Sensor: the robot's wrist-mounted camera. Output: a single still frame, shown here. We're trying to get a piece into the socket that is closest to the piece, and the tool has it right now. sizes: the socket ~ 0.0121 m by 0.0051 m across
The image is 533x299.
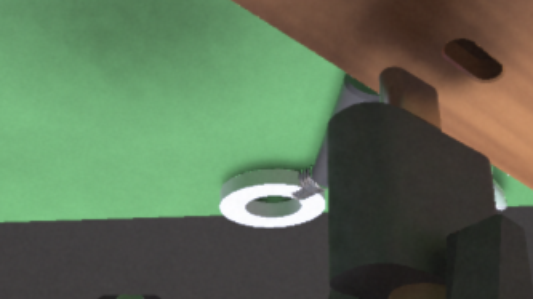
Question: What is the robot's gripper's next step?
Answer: Tilt the piece's back end 2° closer to the camera, pivoting on its tip. Shift the piece 10.4 mm right and 2.5 mm farther from the camera. Then guide it straight in.
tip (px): (408, 83)
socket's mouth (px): (474, 61)
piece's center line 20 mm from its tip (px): (417, 199)
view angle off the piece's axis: 54°
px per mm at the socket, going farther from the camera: 4.0
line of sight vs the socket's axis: 50°
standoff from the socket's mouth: 5.6 mm
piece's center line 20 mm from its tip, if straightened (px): (412, 197)
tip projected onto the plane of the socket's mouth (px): (408, 55)
